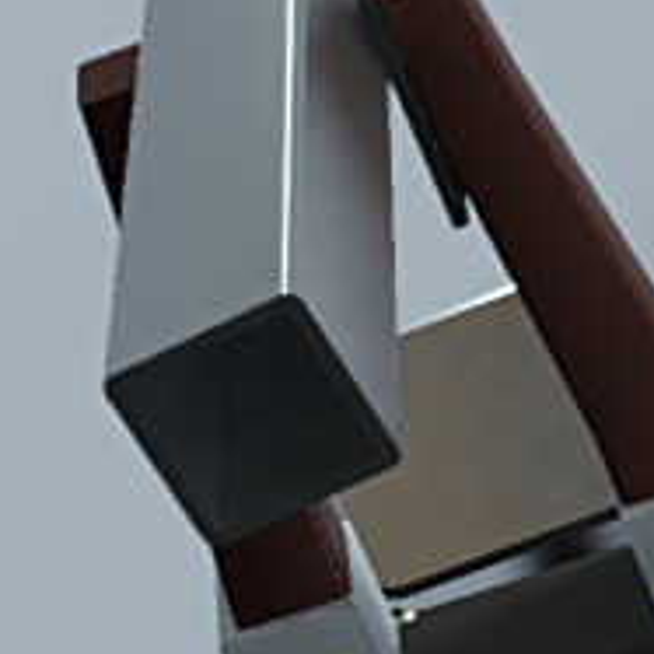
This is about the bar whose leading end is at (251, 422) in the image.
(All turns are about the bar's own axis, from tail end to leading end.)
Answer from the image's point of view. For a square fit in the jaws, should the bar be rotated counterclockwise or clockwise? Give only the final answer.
clockwise
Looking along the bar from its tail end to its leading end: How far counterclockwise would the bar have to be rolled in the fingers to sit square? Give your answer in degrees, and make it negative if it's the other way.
8
